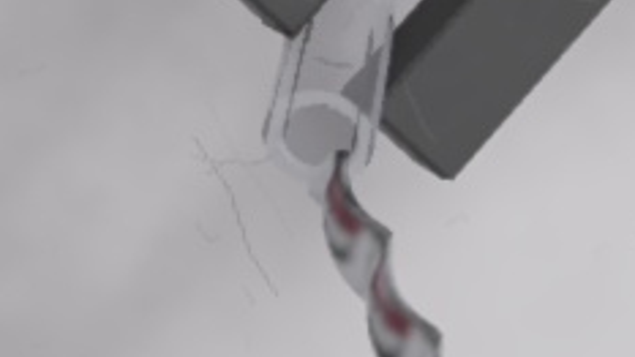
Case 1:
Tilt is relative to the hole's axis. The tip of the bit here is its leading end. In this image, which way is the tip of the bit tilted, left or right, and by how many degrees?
Left, 20 degrees
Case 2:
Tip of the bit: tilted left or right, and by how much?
Left by 20°
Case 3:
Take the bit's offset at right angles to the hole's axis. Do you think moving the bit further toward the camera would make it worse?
Yes
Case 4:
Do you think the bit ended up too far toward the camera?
Yes
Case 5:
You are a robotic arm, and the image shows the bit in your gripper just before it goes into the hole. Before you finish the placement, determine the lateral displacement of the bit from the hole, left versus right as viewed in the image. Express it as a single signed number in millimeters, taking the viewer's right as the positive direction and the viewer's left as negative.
+1.6 mm
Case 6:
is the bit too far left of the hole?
no
